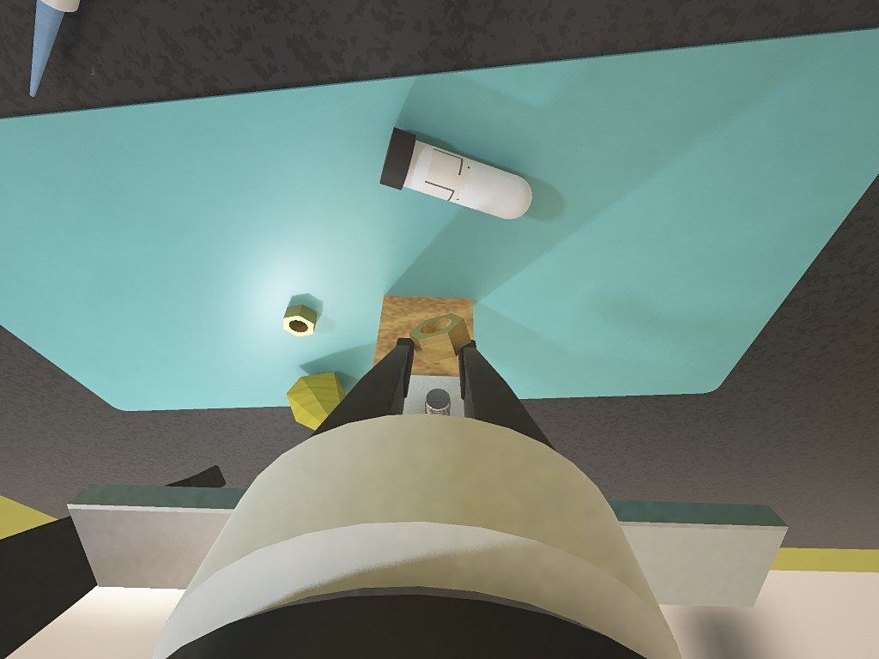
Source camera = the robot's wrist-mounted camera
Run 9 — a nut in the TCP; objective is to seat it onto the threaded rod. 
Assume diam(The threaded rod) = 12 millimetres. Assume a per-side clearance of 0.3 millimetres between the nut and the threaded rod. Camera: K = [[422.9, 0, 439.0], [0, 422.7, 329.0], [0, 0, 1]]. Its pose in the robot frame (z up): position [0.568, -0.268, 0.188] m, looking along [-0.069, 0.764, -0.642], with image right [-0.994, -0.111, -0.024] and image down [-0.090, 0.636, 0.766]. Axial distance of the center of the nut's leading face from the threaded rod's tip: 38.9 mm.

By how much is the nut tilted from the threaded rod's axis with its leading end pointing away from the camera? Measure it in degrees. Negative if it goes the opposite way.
-28
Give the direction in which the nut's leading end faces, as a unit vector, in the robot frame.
[-0.41, 0.79, 0.45]
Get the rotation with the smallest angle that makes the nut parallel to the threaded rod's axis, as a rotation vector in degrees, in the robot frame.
[-27, -2, -21]
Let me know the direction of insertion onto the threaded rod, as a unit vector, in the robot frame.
[-0.09, 1.00, 0.00]
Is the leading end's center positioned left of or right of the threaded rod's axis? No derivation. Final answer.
right
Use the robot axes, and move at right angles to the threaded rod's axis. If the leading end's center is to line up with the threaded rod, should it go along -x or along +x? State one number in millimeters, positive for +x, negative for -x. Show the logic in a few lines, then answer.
Move right ≈ -1.6 mm, along [-1.00, -0.09, 0.02]
Move farther from the camera ≈ 1.0 mm, along [-0.02, 0.00, -1.00]
x: -1.6 × -1.0 + 1.0 × -0.02 = 1.6 mm
Final answer: 1.6
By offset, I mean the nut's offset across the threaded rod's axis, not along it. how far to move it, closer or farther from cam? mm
farther, 1.0 mm
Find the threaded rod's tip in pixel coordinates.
(437, 398)
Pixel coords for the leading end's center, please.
(444, 349)
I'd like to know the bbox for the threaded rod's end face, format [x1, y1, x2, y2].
[425, 388, 450, 409]
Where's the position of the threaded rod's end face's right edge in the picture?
(450, 399)
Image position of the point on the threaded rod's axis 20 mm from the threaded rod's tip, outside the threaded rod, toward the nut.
(438, 374)
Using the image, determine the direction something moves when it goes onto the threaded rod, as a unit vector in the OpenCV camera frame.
[-0.02, 0.64, 0.77]
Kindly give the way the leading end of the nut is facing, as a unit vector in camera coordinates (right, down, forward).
[0.31, 0.88, 0.35]
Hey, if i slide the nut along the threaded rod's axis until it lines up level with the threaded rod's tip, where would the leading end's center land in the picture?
(441, 400)
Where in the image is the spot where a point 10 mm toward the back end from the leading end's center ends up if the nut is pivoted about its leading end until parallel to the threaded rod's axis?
(444, 332)
